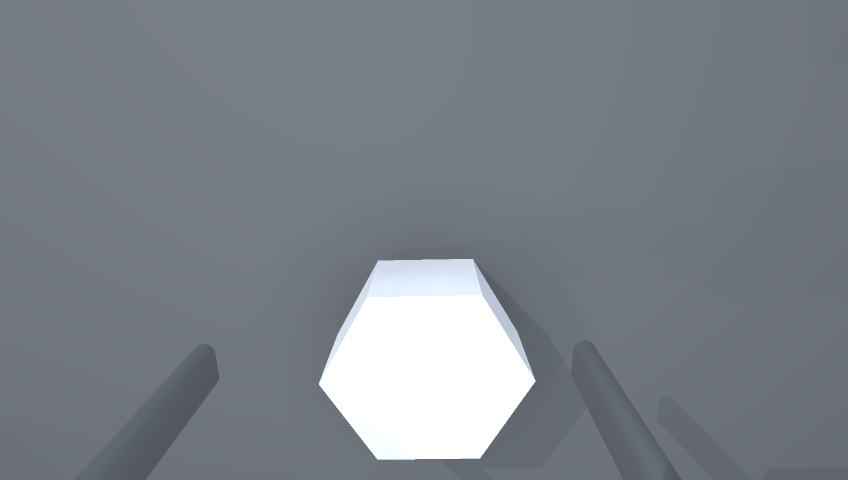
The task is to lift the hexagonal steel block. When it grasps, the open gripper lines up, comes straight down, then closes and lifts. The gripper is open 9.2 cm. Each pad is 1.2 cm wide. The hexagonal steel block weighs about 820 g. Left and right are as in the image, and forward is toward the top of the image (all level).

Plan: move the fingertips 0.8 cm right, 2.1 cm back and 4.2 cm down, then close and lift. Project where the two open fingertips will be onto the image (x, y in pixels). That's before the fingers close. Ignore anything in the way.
(298, 350) and (554, 348)

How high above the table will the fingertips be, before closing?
1.5 cm

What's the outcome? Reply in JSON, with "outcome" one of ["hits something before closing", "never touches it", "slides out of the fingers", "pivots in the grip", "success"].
{"outcome": "success"}
